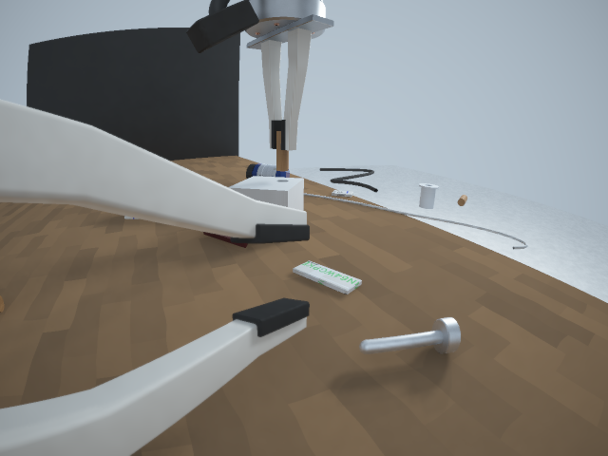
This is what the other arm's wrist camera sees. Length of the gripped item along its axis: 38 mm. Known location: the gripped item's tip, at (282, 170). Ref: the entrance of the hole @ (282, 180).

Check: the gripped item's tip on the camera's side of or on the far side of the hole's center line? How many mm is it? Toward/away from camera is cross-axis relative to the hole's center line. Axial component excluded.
Unclear from this view: somewhere between 10 mm to the camera's side and 13 mm to the far side. I'd look again from closer, or from another side.
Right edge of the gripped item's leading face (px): (288, 170)
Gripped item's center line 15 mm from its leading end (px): (282, 155)
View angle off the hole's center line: 80 degrees
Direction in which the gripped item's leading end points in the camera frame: [-0.02, 0.94, 0.33]
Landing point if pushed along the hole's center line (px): (282, 180)
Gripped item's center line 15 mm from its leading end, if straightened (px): (282, 155)
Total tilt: 0 degrees
